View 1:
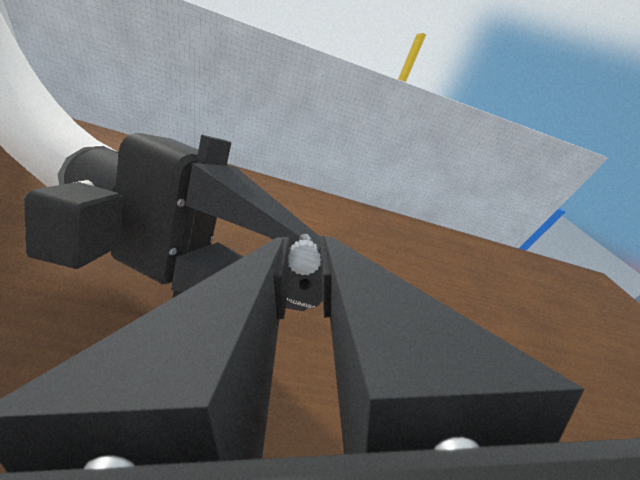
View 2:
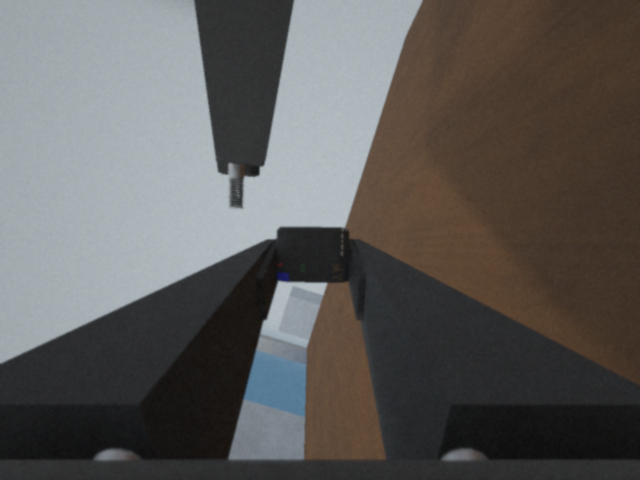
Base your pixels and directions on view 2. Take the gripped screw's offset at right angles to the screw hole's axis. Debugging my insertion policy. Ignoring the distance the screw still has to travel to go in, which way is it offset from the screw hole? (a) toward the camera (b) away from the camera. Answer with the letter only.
a

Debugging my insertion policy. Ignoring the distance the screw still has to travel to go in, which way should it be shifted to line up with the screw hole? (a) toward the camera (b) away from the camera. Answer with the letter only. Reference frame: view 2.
b

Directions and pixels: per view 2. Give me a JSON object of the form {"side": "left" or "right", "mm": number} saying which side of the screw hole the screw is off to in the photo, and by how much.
{"side": "left", "mm": 31}
